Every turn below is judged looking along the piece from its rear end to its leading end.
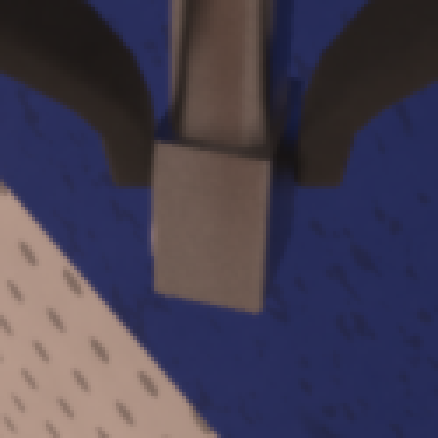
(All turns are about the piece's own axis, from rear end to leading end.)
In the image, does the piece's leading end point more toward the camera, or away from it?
away

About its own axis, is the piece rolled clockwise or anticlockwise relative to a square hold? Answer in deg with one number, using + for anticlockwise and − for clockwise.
-15.3
